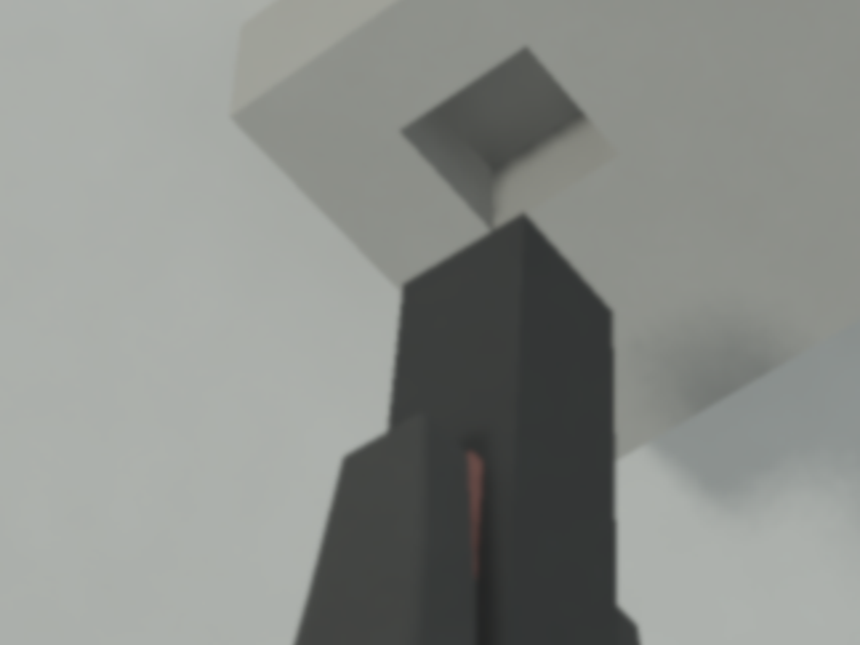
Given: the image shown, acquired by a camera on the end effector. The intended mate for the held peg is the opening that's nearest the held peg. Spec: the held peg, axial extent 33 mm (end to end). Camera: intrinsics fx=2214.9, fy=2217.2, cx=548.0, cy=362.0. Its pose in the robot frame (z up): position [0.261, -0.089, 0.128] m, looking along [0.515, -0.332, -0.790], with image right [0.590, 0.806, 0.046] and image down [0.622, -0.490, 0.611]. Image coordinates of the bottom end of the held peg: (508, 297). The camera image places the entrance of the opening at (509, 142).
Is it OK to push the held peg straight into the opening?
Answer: No. Tilt the held peg's rear end 3° right, pivoting on its tip. Shift the held peg 0.6 mm right and 0.9 mm towards the camera. Then push it straight in.
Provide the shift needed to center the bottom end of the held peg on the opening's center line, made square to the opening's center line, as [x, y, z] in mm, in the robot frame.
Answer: [-0.4, 1.0, 0.0]
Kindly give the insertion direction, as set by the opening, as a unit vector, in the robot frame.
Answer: [0.00, 0.00, -1.00]
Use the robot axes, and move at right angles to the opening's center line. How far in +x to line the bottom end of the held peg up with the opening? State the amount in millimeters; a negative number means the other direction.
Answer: -0.4
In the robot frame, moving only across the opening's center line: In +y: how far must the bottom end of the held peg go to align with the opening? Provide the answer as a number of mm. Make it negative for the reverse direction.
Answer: 1.0
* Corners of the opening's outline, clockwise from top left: (398, 130), (526, 45), (619, 154), (494, 234)
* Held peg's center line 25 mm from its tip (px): (494, 614)
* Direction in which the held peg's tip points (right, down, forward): [0.01, -0.63, 0.77]
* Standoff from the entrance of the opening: 15.0 mm
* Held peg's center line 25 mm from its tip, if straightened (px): (524, 604)
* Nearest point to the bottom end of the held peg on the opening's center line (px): (518, 284)
